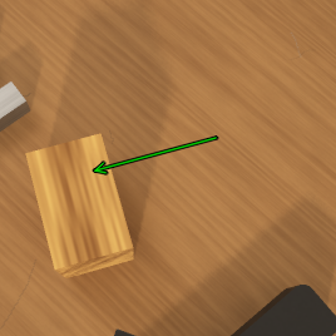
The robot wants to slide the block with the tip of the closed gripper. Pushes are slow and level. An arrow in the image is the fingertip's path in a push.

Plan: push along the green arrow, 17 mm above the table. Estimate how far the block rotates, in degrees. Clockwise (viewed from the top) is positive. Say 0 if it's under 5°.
-24
